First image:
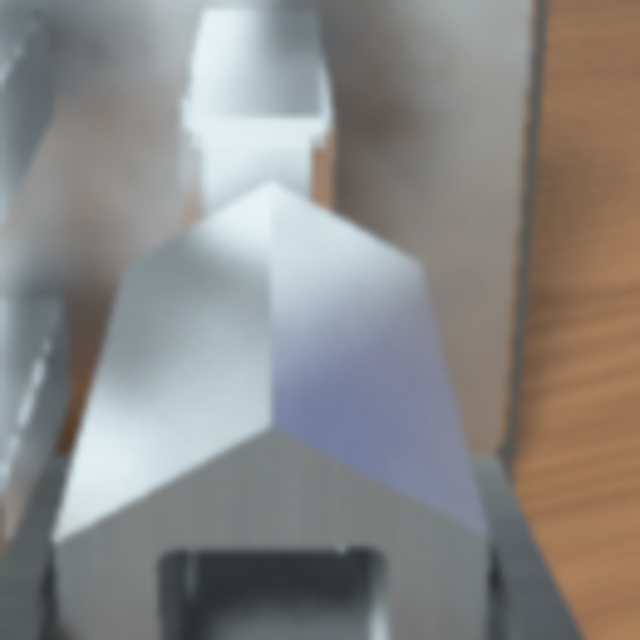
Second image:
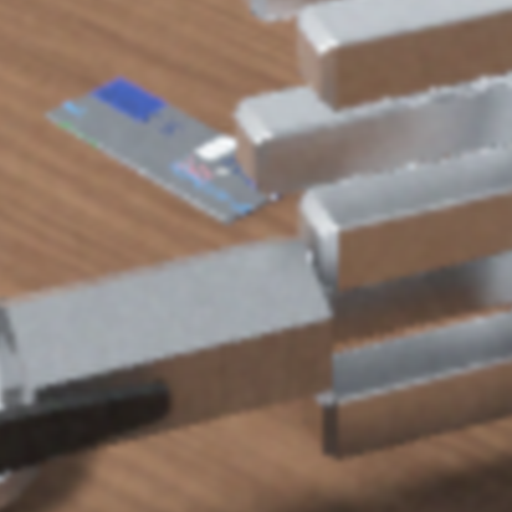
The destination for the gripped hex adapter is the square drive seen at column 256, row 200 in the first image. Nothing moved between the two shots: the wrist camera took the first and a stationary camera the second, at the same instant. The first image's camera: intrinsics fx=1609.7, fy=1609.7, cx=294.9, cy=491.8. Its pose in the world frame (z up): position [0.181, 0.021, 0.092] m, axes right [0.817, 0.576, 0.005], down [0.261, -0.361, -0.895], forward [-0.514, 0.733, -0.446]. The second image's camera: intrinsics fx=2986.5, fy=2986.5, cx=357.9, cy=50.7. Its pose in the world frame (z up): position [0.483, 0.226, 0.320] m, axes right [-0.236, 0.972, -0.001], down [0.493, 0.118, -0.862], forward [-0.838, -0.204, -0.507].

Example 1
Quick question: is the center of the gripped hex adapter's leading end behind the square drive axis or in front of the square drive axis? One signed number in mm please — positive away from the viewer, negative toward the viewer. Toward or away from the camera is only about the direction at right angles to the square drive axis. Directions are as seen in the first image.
12.0
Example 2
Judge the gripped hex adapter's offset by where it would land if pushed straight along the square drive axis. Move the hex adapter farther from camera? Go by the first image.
No
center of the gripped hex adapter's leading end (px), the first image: (273, 343)
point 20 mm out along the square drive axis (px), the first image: (254, 279)
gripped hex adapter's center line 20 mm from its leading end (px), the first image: (273, 441)
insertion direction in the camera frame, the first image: [-0.01, -0.45, 0.90]
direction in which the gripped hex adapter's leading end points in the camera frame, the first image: [-0.01, -0.45, 0.90]
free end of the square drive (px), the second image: (310, 243)
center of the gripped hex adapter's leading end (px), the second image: (305, 312)
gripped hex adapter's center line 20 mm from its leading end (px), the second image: (187, 340)
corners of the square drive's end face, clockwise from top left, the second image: (298, 199), (322, 233), (323, 288), (298, 253)
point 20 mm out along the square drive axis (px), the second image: (191, 271)
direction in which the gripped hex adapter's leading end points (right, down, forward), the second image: [0.93, -0.19, 0.33]
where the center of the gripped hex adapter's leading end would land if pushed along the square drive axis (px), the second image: (314, 310)
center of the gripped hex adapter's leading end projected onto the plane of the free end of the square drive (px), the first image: (273, 336)
